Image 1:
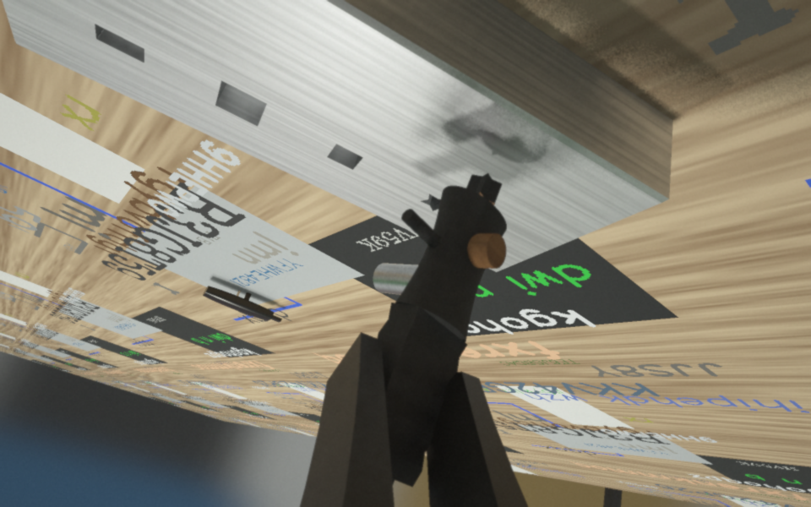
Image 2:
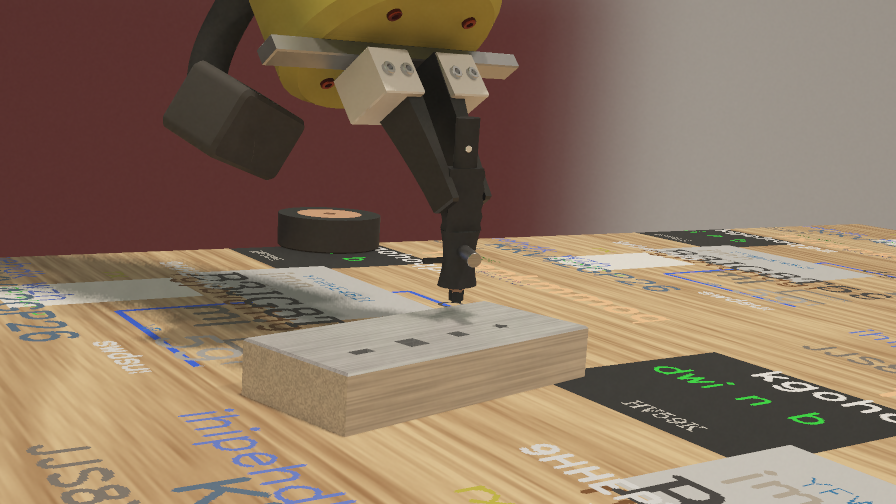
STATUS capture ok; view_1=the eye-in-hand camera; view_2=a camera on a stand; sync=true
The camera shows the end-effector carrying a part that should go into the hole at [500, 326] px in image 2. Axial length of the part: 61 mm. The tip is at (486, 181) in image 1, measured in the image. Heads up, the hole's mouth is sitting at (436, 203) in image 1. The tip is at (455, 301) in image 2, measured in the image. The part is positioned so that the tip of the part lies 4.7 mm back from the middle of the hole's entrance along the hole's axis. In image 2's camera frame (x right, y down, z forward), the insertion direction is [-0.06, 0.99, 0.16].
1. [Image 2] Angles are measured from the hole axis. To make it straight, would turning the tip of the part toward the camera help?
Yes

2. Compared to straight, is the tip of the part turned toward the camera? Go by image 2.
No

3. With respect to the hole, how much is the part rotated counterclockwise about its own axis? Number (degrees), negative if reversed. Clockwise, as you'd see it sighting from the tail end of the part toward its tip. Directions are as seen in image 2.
-25

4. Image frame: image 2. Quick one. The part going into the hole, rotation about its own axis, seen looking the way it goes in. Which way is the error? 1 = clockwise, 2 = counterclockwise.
1

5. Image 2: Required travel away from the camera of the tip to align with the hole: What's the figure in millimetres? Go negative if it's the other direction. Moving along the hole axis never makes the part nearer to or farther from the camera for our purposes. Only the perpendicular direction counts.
-12.5

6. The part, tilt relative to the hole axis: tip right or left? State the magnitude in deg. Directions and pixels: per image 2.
left, 1°

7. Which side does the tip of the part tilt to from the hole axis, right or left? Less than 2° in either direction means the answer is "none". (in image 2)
none
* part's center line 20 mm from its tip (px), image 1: (442, 294)
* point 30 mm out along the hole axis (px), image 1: (396, 351)
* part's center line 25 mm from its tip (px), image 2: (460, 228)
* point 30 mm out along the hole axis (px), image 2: (506, 233)
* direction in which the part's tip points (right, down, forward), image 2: [-0.06, 0.95, 0.29]
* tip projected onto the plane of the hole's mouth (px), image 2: (455, 314)
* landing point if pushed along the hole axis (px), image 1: (492, 157)

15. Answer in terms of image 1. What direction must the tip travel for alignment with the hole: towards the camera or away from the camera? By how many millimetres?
away, 18.1 mm

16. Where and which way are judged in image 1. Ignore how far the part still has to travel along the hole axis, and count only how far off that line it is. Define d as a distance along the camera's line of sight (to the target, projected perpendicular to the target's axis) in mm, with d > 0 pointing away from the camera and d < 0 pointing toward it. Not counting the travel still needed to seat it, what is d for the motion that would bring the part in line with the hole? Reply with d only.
18.1

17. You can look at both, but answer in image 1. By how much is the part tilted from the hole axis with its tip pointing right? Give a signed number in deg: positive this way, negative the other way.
7

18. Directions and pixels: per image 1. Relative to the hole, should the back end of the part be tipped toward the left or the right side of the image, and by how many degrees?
Toward the right side, 7 degrees

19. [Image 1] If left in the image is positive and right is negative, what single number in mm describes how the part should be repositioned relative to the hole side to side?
+7.5 mm

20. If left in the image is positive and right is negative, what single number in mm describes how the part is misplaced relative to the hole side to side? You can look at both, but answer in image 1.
-7.5 mm
